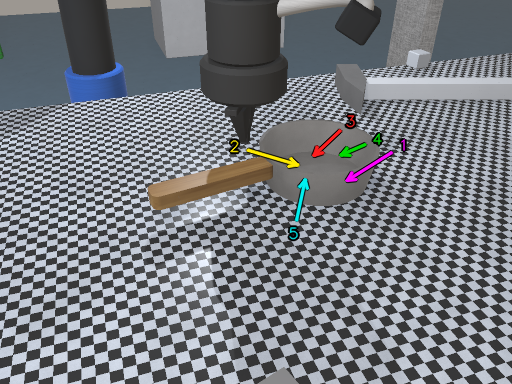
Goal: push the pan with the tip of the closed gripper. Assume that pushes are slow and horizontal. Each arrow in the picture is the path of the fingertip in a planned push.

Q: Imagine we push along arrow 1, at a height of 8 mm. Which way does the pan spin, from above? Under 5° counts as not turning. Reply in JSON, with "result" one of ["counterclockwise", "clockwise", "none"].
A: {"result": "clockwise"}

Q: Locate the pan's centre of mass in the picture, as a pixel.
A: (308, 167)
